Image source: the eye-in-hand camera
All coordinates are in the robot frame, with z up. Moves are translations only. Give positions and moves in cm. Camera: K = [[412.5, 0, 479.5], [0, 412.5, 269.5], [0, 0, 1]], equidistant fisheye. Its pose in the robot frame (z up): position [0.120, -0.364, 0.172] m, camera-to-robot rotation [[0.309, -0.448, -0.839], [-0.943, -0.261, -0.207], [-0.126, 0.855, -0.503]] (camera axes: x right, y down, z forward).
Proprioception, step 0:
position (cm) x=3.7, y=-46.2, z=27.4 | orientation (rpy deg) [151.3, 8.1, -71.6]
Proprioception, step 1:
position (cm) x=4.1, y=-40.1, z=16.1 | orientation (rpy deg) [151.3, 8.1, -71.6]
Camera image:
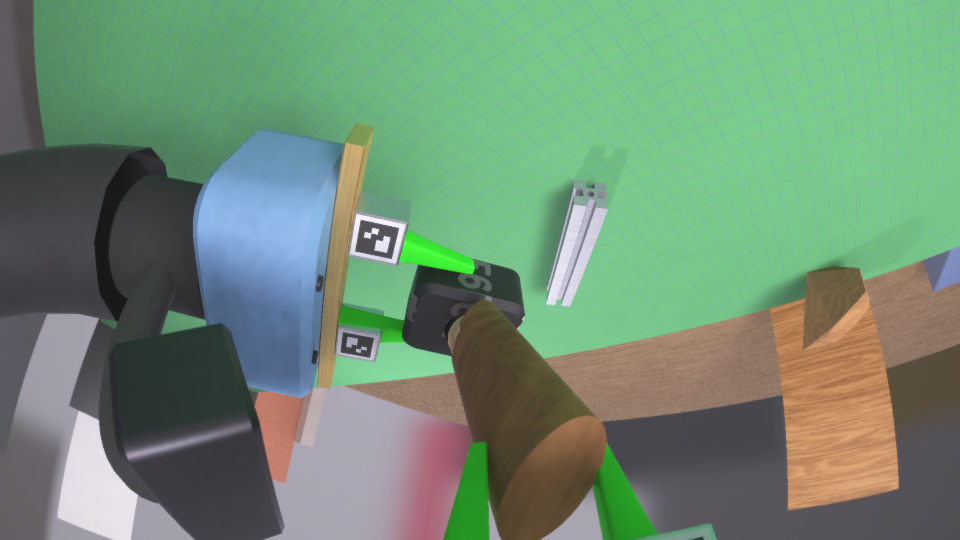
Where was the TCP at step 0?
x=3.7, y=-46.2, z=27.4
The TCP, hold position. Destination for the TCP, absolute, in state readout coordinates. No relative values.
x=4.1, y=-40.1, z=16.1
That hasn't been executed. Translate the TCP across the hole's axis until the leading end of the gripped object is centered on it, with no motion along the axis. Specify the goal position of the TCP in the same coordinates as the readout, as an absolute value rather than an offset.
x=3.7, y=-40.3, z=16.3
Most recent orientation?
[151.3, 8.1, -71.6]
